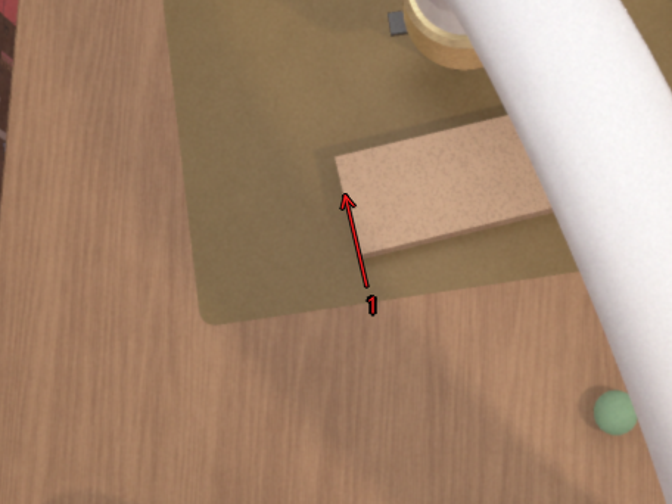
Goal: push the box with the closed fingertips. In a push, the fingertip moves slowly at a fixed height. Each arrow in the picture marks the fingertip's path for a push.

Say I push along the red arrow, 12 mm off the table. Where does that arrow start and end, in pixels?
From (366, 286) to (345, 195)

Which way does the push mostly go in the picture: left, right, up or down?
up

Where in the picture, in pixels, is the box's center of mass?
(447, 184)

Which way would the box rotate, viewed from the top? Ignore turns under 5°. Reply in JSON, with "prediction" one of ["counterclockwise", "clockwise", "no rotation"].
{"prediction": "clockwise"}
